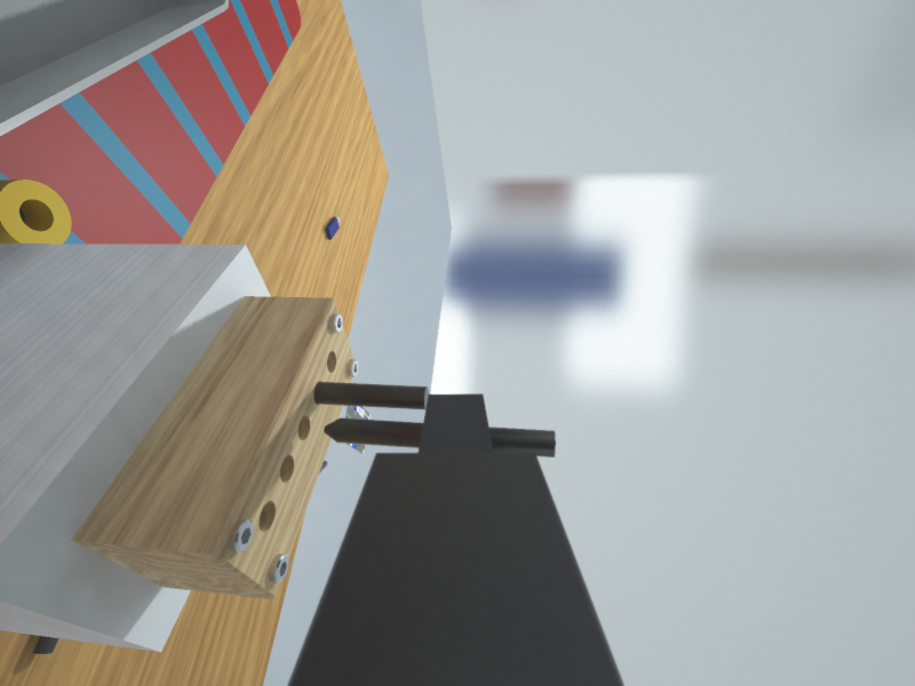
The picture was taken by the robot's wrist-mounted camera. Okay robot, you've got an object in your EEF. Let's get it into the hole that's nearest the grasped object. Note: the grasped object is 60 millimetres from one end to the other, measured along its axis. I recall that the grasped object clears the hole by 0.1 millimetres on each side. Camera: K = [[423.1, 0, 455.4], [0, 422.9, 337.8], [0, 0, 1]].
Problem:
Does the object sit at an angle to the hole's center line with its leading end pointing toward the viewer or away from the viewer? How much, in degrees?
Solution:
0°

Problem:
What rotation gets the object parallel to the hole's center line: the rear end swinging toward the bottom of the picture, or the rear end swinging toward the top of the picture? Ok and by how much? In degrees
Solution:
0°

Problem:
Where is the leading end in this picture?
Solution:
[325, 429]

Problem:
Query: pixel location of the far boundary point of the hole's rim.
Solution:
[309, 428]

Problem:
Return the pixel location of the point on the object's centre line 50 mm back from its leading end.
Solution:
[512, 441]

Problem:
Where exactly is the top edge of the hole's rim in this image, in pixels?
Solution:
[306, 415]

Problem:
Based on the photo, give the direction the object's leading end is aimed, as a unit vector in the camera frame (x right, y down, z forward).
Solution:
[-0.99, -0.03, 0.13]

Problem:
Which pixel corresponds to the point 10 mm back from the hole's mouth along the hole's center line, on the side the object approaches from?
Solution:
[339, 430]

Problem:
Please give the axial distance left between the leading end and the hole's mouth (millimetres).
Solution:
6.1 mm

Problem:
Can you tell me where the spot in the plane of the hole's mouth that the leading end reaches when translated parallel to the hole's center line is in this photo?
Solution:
[304, 428]
